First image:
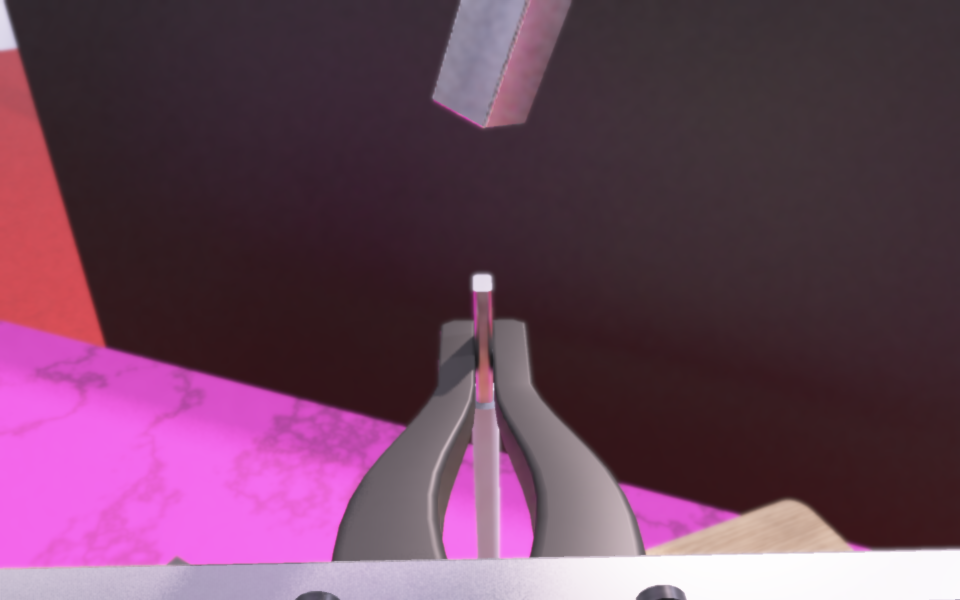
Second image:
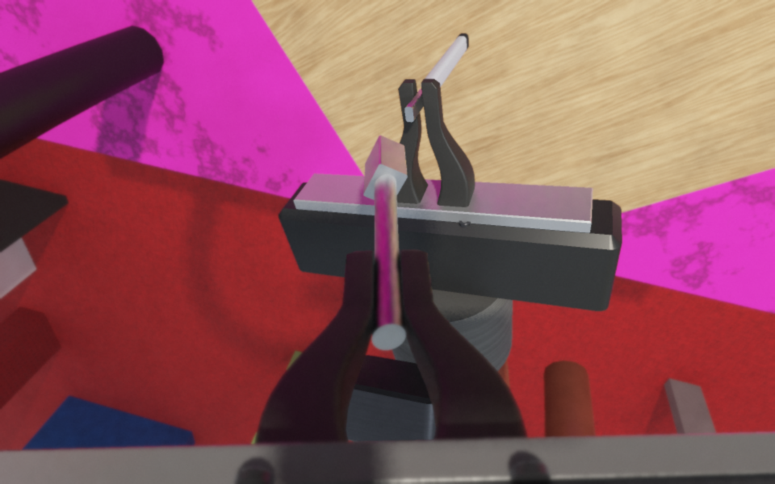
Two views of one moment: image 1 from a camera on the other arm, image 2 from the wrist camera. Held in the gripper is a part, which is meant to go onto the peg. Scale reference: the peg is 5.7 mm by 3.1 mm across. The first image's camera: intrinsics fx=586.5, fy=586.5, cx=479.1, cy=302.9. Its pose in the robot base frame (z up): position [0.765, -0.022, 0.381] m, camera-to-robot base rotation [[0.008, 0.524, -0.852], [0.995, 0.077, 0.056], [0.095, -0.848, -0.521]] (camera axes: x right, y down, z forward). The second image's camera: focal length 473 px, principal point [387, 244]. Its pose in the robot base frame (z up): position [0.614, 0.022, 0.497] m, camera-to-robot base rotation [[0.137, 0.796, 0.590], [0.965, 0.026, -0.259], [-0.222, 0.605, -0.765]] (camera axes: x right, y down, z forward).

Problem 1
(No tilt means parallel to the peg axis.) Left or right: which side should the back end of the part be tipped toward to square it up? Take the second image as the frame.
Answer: Left
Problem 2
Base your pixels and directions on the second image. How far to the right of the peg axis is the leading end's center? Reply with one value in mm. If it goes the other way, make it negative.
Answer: 0
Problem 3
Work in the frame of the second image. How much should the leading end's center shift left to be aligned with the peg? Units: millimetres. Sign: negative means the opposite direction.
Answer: 0
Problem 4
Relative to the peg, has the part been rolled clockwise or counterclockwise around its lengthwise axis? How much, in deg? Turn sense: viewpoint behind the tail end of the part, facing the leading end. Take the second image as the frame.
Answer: clockwise, 34 degrees
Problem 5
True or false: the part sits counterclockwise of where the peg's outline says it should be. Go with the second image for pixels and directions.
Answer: False.
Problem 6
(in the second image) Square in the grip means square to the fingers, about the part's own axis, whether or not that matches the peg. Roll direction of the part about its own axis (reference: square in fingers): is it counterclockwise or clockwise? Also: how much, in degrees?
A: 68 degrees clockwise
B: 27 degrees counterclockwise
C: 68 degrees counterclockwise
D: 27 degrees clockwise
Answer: D
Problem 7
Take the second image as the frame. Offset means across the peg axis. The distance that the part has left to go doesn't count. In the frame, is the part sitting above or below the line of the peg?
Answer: Below
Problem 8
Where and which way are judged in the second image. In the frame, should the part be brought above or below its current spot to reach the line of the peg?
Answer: Above
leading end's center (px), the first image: [479, 112]
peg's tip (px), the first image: [482, 282]
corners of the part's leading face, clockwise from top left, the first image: [429, 99], [476, 98], [526, 124], [483, 129]
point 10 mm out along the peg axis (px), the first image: [481, 227]
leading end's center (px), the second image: [384, 155]
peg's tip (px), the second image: [409, 114]
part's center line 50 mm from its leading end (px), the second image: [386, 249]
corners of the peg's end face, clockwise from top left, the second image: [404, 107], [412, 107], [414, 122], [406, 121]
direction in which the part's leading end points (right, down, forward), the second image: [-0.02, -0.61, 0.79]
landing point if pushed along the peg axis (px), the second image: [410, 119]
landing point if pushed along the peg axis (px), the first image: [483, 288]
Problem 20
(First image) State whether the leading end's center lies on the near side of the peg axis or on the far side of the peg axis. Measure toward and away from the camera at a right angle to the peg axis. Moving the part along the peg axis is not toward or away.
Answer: near side
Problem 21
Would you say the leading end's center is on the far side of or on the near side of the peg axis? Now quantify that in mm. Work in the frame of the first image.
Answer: near side, 2 mm
